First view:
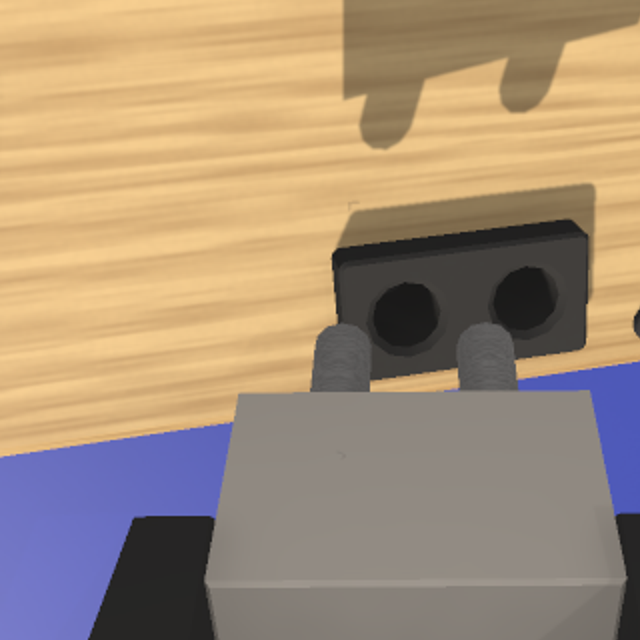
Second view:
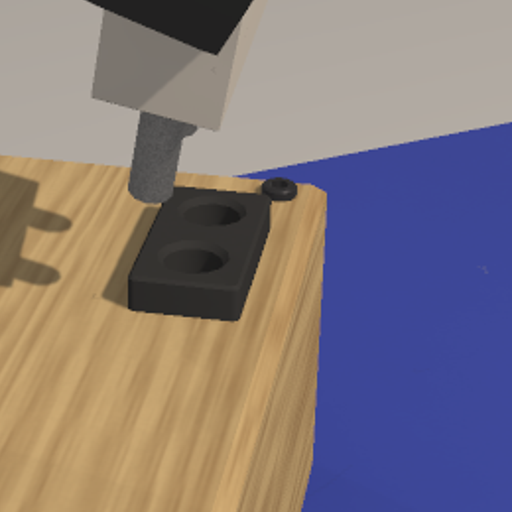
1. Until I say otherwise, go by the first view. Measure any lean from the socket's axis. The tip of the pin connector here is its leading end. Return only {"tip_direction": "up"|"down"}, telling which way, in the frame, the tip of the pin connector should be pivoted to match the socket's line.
{"tip_direction": "down"}

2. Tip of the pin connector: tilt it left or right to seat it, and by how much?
Left by 12°

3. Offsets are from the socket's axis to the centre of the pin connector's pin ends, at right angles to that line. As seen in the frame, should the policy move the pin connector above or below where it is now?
Below

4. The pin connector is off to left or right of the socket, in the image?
Left

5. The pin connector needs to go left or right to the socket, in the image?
Right

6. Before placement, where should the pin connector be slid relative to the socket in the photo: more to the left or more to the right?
It should be slid more to the right.
